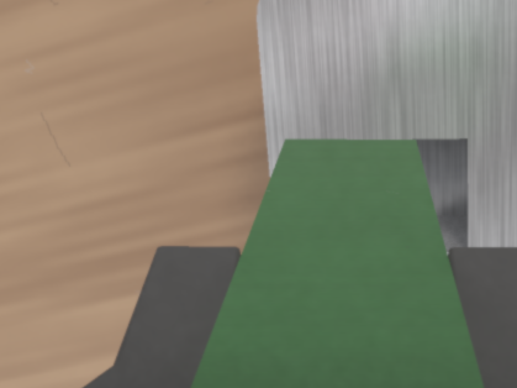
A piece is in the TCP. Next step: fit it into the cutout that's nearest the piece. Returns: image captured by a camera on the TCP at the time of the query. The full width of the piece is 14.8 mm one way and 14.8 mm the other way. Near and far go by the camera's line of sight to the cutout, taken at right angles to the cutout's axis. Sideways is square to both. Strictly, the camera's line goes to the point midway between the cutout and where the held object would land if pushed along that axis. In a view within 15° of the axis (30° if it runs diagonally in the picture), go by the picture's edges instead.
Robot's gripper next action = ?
Swing the piece's back end 8° to the left and 6° away from the viewer, pivoting on its tip. Turn it 3° anticlockwise, as seen from its back end. Shift the piece 6.4 mm to the right and 5.2 mm away from the viewer. Then push it straight in.

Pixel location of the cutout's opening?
(409, 196)

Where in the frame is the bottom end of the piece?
(350, 202)

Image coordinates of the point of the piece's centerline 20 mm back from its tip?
(348, 256)

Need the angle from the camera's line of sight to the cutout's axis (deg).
18

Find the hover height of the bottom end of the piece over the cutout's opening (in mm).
28.9

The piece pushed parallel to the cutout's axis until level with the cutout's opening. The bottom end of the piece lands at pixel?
(386, 145)

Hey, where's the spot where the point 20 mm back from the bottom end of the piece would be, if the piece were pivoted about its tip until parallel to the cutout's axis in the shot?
(313, 261)

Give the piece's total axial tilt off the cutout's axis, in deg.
10
